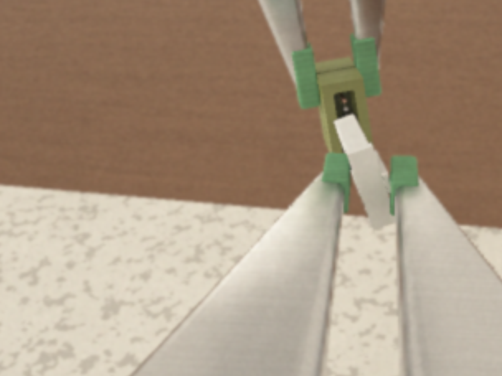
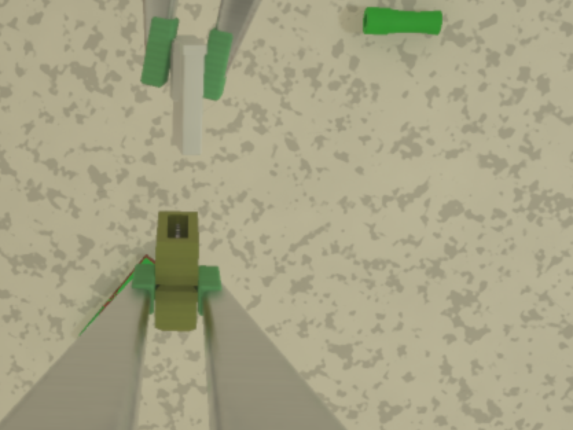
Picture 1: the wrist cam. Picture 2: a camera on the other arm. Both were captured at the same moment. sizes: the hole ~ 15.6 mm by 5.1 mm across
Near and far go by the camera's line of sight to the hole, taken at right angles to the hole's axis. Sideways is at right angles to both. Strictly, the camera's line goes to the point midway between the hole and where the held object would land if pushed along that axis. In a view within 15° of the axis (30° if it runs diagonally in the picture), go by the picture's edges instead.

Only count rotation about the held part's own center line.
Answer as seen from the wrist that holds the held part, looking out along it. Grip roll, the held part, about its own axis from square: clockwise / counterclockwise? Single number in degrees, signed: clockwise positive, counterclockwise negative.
-19
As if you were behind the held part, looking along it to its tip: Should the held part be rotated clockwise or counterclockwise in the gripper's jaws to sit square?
clockwise
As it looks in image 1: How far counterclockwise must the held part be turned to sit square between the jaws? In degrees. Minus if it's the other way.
-19
